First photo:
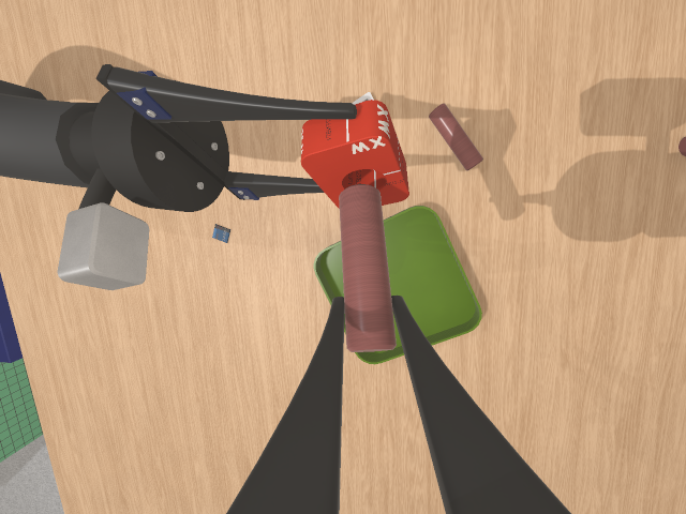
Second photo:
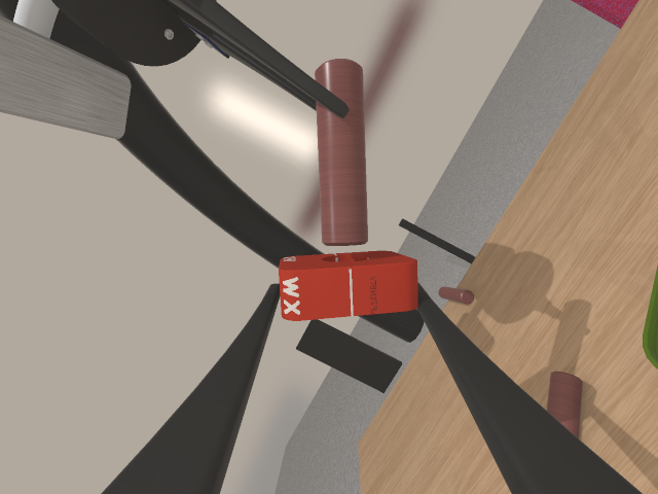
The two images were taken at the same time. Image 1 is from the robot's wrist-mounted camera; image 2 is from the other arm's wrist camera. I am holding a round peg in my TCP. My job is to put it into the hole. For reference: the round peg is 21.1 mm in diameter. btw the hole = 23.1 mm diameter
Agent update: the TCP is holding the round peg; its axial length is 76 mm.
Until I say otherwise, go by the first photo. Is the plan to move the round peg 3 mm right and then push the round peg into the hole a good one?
Yes. It's already straight, so go ahead.
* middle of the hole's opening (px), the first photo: [364, 182]
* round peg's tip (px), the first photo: [359, 194]
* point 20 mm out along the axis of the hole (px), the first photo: [365, 217]
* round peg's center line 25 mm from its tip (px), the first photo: [363, 239]
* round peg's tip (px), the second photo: [345, 244]
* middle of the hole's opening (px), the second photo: [346, 258]
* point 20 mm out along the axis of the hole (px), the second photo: [344, 215]
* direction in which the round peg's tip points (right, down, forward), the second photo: [0.04, 1.00, 0.07]
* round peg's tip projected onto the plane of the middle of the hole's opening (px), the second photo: [345, 259]
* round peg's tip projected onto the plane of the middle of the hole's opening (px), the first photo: [359, 183]
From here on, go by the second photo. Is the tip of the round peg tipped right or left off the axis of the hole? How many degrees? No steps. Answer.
0°
